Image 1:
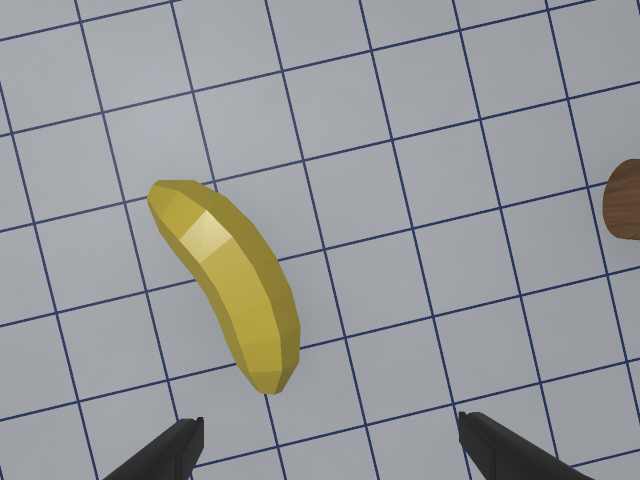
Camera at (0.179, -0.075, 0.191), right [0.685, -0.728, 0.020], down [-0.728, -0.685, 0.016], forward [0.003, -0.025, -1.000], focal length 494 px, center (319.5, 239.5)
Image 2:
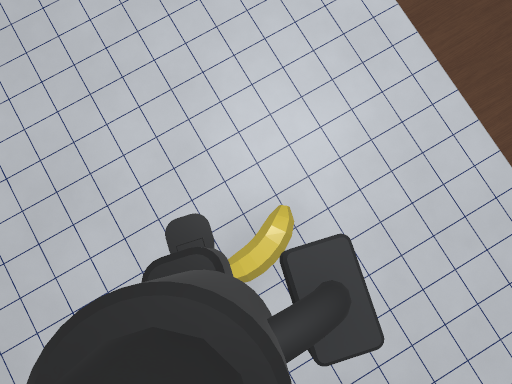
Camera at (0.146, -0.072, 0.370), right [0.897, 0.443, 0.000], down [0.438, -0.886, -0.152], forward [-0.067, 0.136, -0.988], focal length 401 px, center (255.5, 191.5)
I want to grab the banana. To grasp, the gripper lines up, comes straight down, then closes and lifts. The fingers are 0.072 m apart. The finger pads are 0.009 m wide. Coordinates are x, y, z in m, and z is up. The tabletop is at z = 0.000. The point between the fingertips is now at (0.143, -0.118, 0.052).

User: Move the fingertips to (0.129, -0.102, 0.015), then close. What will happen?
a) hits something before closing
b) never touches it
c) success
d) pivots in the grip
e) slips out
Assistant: e
